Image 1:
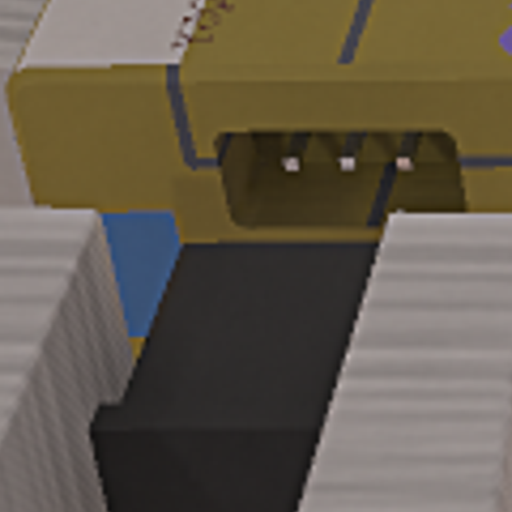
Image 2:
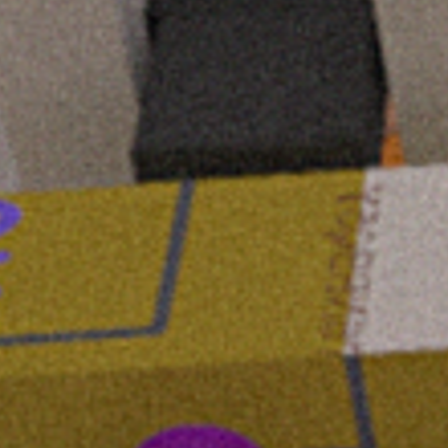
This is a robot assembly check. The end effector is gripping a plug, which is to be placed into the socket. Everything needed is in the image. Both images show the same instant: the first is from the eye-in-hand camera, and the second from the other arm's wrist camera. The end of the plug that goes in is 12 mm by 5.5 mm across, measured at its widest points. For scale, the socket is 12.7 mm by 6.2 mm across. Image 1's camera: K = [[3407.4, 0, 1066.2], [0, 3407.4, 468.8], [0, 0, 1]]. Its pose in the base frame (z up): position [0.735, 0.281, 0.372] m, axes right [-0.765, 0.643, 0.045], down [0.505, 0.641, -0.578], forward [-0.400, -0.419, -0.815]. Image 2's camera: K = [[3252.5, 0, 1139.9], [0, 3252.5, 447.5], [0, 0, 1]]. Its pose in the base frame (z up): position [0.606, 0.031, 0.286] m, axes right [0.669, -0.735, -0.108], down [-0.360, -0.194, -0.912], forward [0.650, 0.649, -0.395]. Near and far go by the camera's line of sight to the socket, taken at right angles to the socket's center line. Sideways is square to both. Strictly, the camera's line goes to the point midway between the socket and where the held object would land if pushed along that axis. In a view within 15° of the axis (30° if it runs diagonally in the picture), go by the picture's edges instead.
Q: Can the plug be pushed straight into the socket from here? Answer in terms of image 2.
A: Yes. It's lined up and straight, so guide it straight in.
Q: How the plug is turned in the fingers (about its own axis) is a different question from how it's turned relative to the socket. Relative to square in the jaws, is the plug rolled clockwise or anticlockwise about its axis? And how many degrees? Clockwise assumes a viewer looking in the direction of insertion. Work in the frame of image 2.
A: Anticlockwise, 1.2 degrees
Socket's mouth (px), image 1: (342, 180)
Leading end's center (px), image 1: (308, 282)
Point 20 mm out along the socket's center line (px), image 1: (262, 417)
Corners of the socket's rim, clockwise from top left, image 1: (211, 131), (454, 129), (470, 227), (232, 229)
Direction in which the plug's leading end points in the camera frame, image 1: [0.02, -0.63, 0.78]
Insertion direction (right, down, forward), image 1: [0.03, -0.63, 0.77]
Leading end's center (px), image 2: (253, 188)
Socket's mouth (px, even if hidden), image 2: (236, 286)
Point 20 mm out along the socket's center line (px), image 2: (272, 78)
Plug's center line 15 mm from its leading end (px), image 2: (278, 39)
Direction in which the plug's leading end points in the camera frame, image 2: [0.12, 0.62, -0.78]
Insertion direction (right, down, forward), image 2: [0.12, 0.61, -0.78]
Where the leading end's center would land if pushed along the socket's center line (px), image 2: (236, 286)
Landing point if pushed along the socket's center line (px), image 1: (342, 180)
